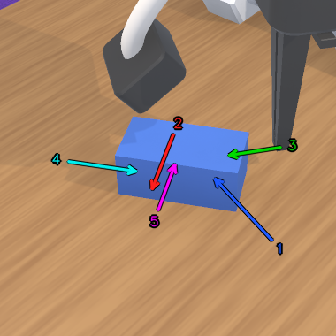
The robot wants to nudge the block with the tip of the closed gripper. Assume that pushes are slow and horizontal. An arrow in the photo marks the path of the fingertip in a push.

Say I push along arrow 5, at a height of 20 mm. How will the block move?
It slides, and turns clockwise by about 10° (seen from above).
